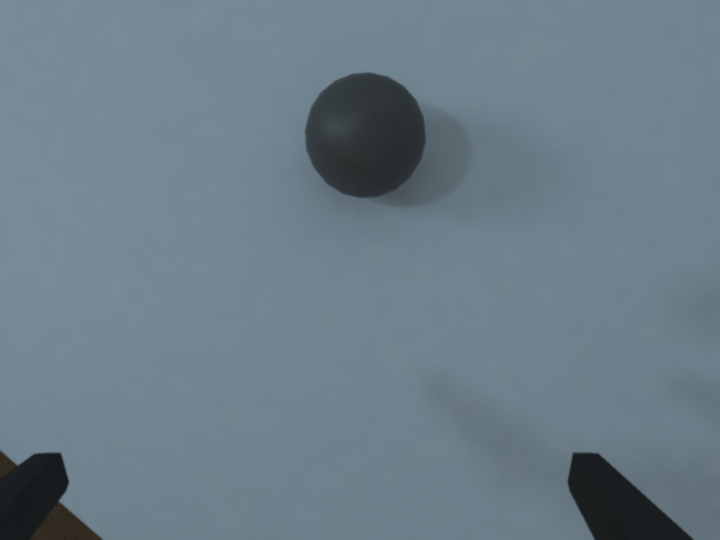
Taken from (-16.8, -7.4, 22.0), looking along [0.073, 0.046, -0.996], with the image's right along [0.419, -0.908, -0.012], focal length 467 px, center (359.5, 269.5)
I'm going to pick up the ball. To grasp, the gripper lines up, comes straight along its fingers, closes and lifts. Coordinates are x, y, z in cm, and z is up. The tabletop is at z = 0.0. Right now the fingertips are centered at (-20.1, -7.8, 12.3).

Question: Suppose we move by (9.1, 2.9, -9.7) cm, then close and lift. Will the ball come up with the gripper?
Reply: Yes

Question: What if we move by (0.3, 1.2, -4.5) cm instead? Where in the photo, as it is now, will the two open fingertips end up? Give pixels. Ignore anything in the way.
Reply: (129, 390) and (469, 389)
